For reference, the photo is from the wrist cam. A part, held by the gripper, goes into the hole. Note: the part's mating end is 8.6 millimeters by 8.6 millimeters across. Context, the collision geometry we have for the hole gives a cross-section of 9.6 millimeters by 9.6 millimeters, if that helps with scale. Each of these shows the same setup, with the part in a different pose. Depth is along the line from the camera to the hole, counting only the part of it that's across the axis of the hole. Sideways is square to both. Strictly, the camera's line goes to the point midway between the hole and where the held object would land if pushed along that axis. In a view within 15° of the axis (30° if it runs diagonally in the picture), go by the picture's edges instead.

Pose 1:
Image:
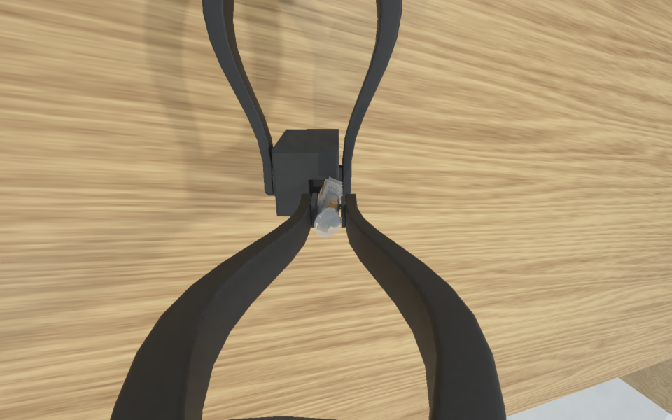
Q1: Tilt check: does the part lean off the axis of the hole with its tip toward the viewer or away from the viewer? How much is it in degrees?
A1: 2° away
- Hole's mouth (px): [317, 188]
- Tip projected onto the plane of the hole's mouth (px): [330, 188]

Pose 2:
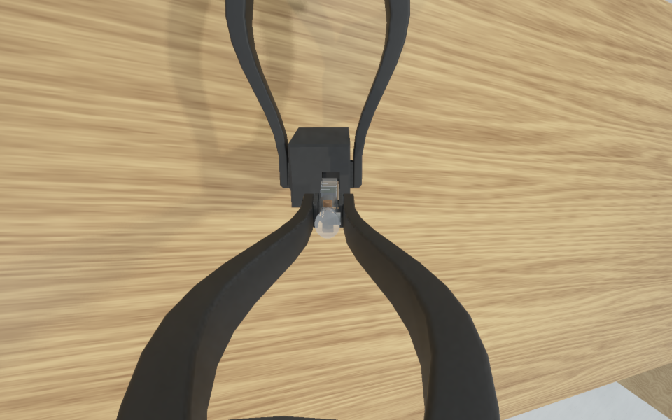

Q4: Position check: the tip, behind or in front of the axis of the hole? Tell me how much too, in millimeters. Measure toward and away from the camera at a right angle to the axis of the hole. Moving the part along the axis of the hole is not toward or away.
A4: 0.0 mm

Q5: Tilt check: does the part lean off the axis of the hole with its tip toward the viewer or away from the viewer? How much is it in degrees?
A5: 0°
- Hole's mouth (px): [330, 180]
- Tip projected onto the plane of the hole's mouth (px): [330, 180]

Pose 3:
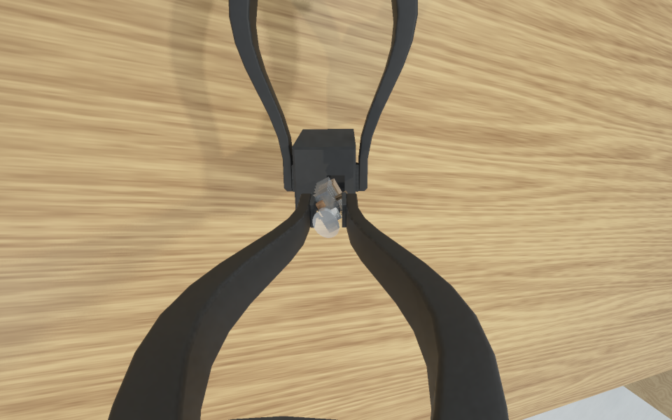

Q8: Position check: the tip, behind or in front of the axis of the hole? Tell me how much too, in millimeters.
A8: 0.2 mm in front

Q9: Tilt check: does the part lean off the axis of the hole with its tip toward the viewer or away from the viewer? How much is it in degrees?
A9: 0°
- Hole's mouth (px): [335, 184]
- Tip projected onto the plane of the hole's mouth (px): [331, 183]

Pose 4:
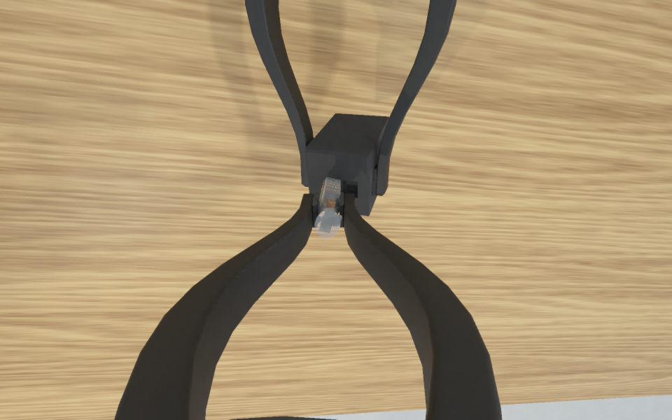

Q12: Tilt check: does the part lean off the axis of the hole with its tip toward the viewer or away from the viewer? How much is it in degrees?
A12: 18° away
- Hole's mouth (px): [348, 189]
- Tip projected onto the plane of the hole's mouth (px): [332, 186]
